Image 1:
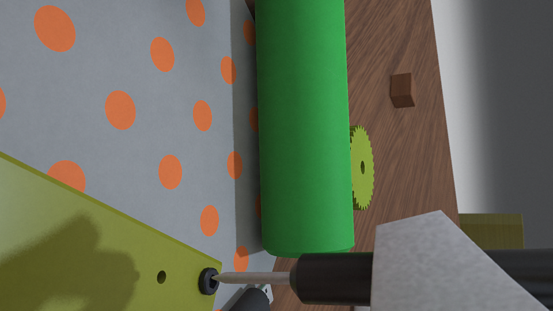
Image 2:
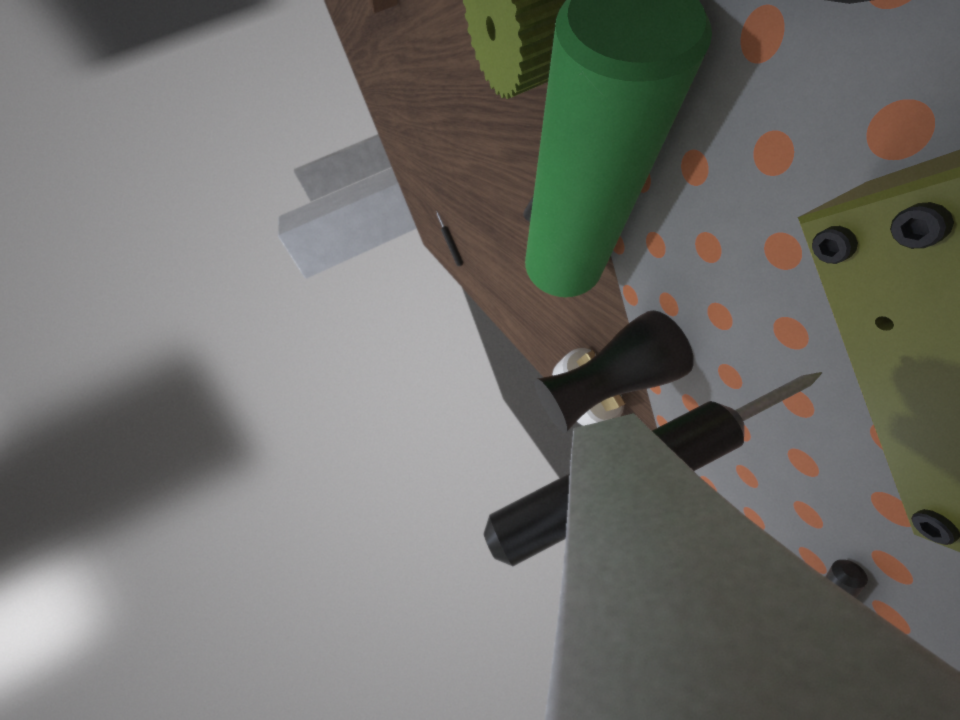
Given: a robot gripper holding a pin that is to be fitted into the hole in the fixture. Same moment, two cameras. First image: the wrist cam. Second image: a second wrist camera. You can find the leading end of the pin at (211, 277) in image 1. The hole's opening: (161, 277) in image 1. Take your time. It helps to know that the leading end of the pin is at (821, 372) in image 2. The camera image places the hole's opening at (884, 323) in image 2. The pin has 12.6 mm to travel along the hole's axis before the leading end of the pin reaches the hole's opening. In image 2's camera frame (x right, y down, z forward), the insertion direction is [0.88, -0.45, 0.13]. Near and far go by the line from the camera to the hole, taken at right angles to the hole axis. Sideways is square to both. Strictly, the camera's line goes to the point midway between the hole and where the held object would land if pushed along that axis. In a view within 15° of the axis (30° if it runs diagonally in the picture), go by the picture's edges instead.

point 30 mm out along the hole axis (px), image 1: (310, 291)
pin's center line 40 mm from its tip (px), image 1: (469, 279)
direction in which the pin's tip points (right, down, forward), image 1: [-0.90, 0.12, 0.43]
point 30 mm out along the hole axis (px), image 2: (724, 416)
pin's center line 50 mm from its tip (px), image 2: (523, 528)
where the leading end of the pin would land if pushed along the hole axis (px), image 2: (885, 335)
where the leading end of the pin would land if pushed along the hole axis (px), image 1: (155, 272)
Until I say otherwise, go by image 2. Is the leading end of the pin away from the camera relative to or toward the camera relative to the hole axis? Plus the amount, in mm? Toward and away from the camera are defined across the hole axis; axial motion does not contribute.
away, 1.3 mm
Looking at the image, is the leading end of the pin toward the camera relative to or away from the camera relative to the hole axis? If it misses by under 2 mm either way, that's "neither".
neither
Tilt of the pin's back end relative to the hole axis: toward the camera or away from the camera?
away
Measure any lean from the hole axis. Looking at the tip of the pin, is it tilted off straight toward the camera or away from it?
Toward
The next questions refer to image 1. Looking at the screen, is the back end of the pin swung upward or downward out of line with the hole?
upward
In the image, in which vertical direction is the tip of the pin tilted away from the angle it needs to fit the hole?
Down
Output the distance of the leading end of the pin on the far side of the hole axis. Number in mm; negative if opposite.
-1.9
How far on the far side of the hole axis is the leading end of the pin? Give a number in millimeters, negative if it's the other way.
-1.9
